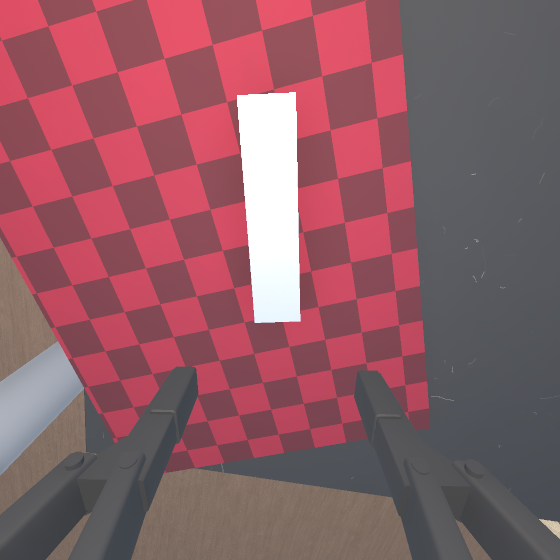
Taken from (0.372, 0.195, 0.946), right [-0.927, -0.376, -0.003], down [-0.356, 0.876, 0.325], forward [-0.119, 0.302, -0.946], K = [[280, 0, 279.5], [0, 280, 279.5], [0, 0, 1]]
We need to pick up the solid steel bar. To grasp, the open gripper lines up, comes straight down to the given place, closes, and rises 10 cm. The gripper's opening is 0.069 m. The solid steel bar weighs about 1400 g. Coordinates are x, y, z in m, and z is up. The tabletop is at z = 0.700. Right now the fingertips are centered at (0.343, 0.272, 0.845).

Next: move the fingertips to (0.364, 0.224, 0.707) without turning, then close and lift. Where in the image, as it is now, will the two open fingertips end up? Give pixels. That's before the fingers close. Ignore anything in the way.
(236, 220) and (318, 222)

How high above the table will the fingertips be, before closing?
0.007 m

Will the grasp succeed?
Yes.
